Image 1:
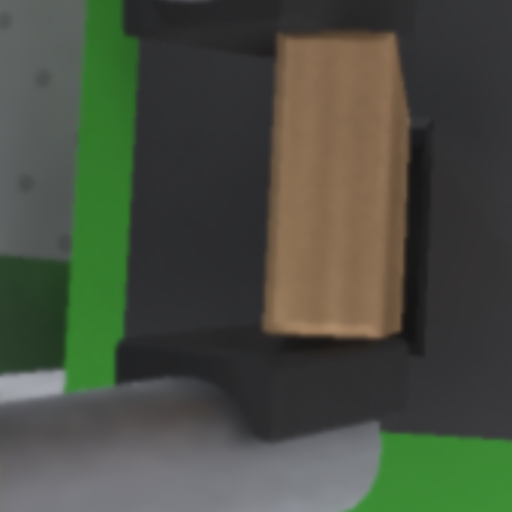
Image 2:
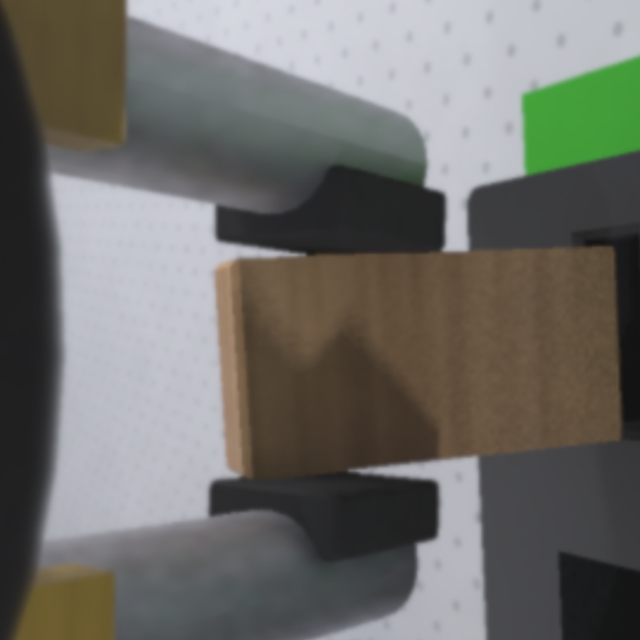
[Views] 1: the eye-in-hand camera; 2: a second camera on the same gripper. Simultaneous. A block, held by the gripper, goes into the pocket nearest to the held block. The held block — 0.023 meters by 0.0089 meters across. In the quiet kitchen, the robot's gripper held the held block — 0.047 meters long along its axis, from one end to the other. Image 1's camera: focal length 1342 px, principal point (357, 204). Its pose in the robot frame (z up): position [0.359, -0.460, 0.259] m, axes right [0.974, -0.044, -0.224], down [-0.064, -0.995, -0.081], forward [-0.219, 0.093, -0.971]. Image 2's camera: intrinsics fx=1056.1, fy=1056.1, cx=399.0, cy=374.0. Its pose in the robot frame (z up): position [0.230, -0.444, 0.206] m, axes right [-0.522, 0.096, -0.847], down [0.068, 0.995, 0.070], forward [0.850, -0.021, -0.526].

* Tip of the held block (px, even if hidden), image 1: (364, 223)
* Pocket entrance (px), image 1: (374, 234)
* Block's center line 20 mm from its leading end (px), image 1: (352, 208)
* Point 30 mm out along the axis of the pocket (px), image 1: (303, 214)
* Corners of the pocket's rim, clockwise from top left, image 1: (335, 126), (423, 127), (414, 345), (326, 341)
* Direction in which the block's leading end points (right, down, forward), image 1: [0.06, 0.08, 0.99]
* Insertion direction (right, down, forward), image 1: [0.22, 0.08, 0.97]
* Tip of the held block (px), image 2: (601, 343)
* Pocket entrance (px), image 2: (608, 333)
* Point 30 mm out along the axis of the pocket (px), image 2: (405, 347)
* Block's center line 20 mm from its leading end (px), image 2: (455, 353)
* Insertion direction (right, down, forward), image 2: [0.85, -0.07, 0.53]
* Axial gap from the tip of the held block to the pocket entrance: 1.9 mm
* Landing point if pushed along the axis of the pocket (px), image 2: (613, 342)
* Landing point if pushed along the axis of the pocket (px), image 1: (368, 224)

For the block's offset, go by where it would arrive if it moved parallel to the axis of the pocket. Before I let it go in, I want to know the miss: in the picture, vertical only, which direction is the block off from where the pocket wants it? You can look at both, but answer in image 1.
Up

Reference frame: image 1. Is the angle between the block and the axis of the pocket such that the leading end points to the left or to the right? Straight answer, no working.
Left

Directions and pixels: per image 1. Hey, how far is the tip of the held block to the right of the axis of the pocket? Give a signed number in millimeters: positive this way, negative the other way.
-0.7

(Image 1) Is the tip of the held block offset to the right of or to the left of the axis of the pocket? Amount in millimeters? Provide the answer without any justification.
0.7 mm left

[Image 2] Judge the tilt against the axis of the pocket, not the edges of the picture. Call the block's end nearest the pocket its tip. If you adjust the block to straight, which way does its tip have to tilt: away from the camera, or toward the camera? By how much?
Away from the camera, 9 degrees

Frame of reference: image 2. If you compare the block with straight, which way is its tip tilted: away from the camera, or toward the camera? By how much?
Toward the camera, 9 degrees
